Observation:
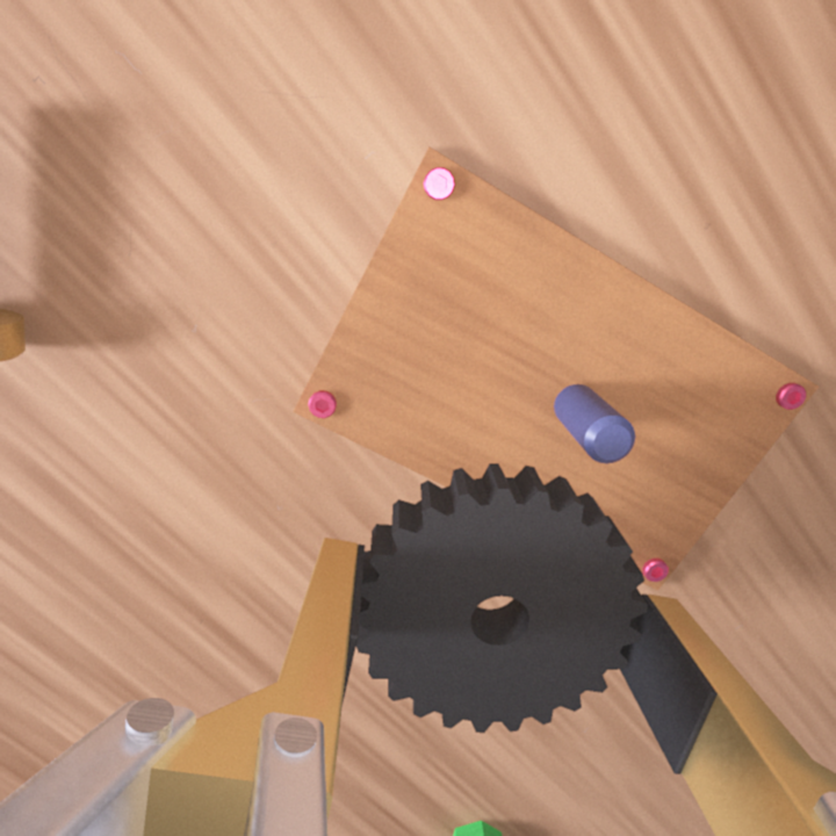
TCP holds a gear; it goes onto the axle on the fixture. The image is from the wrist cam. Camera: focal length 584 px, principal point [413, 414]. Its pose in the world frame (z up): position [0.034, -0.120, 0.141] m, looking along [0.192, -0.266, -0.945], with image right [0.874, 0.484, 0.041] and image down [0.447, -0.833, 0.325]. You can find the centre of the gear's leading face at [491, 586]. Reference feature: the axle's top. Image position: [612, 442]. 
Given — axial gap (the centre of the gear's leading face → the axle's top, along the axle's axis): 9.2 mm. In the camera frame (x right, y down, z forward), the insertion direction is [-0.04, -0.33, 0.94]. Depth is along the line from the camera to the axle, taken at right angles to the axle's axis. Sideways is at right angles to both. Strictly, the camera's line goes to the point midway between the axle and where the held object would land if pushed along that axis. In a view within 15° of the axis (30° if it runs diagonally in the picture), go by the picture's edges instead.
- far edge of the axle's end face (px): [619, 457]
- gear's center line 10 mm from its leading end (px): [499, 619]
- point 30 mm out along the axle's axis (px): [681, 513]

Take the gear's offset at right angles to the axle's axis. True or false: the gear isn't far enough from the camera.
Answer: False

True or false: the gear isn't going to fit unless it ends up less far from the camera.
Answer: True

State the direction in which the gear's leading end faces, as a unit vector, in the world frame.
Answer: [0.01, 0.02, -1.00]

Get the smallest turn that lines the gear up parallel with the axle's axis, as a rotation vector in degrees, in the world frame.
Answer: [-1, 1, 0]

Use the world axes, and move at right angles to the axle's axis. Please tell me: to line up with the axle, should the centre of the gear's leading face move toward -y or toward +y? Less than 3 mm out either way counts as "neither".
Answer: +y

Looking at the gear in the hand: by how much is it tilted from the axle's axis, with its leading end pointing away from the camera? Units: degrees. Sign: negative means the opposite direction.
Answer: 0

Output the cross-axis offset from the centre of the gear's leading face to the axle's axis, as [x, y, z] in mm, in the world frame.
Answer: [8.8, 36.2, 0.0]

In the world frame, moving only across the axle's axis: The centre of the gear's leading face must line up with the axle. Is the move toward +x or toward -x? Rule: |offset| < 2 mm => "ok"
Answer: +x

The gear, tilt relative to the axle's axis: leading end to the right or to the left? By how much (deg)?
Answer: right, 1°
